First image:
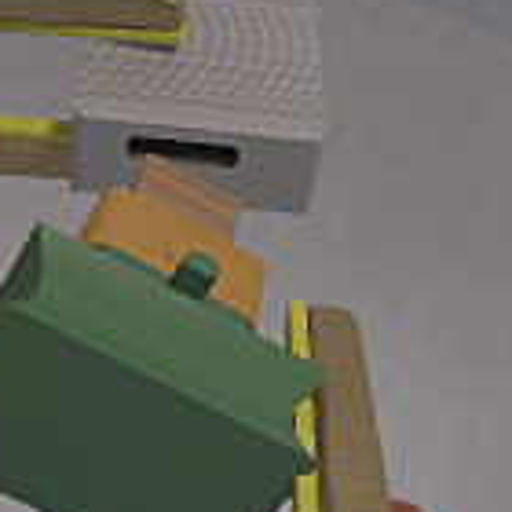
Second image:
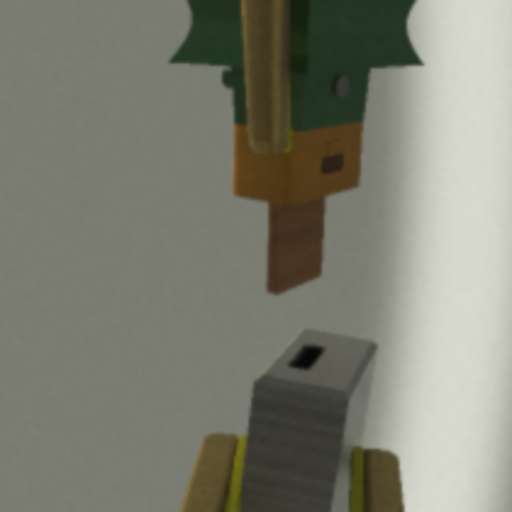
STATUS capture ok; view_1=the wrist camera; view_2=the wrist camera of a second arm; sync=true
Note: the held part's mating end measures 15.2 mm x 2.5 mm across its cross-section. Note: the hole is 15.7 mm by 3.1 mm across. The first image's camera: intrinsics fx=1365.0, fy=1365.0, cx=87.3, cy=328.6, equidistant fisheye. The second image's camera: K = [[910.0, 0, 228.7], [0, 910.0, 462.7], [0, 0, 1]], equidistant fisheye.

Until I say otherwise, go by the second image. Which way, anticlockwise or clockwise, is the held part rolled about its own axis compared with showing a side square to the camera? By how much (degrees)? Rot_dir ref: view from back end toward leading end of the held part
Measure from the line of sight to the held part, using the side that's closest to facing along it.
33 degrees clockwise
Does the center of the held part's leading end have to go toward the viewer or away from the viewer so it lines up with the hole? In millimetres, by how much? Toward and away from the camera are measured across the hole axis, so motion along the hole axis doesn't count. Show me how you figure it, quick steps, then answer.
The second image: leading end at (294, 283), hole at (307, 356)
The first image: leading end at (192, 182), hole at (182, 152)
Let g be the gap along the axis, d the offset away from the second image's camera, and s the offset to the right in the second image
s ≈ -4.1 mm
In the second image it looks 12.8 mm out along the axis: 0.96 g + 0.28 d = 12.8
In the first image it looks 1.6 mm across the axis (right is positive): 0.99 d + 0.14 s = 1.6
Solving: g = 12.7 mm, d = 2.2 mm
Final answer: 2.2 mm toward
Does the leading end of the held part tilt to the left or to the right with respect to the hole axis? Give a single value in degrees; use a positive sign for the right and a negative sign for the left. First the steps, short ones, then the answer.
Leading end at (294, 283)
50 mm back along its center line: (304, 4)
If it were straight, that would be at (329, 8)
The difference has a component of 23.9 px to the left
At about 5.94 px/mm, that's 23.9 / 5.94 = 4.0 mm
Its back end leans asin(4.0 / 50) = 5° that way, so its leading end points to the right
Final answer: 5
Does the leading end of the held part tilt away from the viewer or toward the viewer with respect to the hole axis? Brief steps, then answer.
If it were straight, the held part would be seen about 78° from end-on
It's seen about 72° from end-on
Its back end leans 78 - 72 = 6° toward the viewer, so its leading end points away from the viewer
Final answer: away
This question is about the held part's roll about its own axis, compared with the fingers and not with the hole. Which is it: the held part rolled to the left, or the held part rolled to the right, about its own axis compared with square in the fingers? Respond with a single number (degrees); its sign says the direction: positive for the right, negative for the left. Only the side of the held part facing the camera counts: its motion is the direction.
-22
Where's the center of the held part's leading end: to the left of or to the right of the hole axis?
left
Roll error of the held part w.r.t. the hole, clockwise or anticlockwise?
clockwise
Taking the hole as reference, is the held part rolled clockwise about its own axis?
yes
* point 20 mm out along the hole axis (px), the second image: (322, 249)
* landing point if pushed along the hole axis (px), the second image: (286, 350)
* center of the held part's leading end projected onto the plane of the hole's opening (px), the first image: (195, 129)
